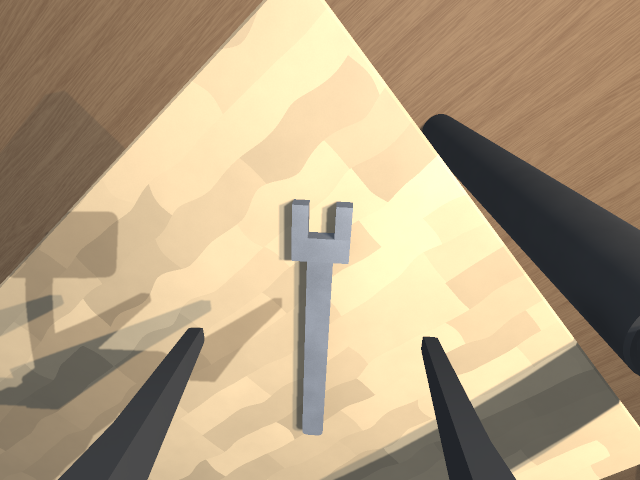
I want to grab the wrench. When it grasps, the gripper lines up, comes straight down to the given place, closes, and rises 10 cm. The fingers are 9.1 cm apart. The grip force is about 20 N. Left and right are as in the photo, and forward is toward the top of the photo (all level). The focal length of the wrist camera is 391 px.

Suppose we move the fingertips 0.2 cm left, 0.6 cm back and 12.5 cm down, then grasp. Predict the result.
It swings in the fingers, since they grip too far from its center of mass.

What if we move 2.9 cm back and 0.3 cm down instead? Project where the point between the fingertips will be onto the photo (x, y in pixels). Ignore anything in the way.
(312, 384)

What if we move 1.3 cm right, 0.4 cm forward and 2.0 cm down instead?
(343, 303)
